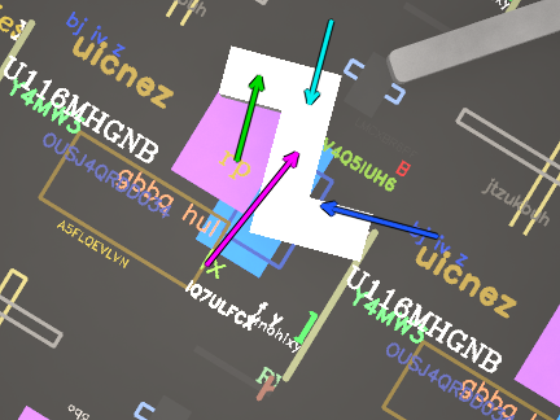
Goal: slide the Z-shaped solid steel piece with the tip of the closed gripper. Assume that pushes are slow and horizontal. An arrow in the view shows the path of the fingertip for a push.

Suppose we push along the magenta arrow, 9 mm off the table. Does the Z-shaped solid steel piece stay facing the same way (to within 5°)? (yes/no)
no
